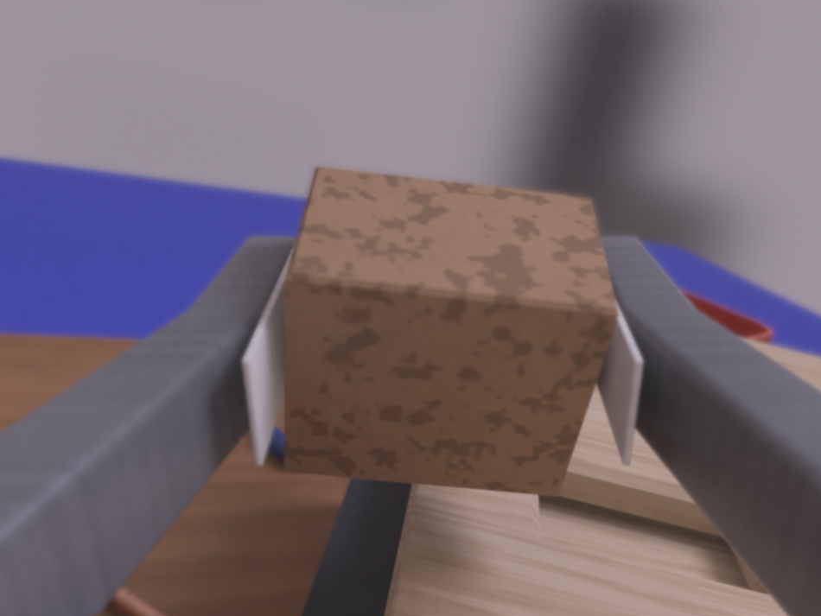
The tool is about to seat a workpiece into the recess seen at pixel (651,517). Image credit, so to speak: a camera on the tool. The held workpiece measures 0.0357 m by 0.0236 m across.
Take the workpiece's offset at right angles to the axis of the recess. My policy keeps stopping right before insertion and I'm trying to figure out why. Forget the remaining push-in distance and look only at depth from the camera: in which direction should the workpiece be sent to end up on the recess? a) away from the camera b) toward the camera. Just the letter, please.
a
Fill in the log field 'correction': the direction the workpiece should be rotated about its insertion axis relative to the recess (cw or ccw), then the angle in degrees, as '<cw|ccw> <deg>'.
cw 7
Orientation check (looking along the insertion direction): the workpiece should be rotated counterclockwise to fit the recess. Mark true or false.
False
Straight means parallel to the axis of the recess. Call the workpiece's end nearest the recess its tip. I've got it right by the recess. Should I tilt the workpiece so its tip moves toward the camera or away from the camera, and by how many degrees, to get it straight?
Tip toward the camera, 22°
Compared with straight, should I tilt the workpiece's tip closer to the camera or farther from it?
Closer to the camera.
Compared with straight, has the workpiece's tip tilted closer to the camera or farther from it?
Farther from the camera.
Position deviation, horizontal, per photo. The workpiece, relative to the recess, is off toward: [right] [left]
Left
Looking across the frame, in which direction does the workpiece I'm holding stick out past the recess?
To the left.
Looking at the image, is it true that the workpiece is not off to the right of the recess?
Yes
